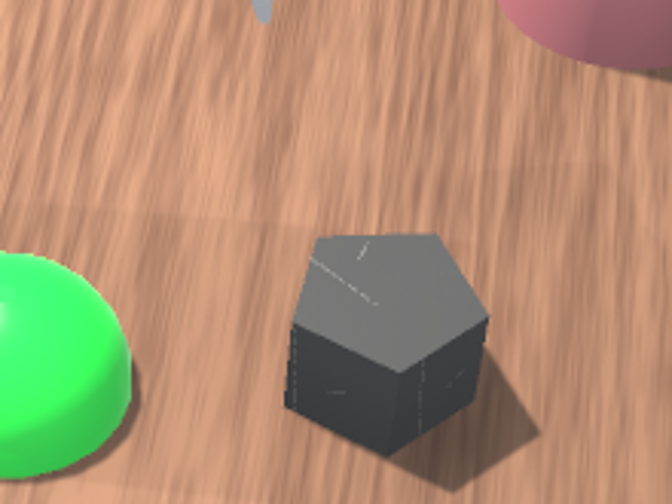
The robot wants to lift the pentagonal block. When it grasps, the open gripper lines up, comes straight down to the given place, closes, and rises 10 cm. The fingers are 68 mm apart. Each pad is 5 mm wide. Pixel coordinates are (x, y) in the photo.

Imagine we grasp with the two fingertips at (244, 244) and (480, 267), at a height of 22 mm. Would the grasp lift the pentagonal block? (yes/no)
no
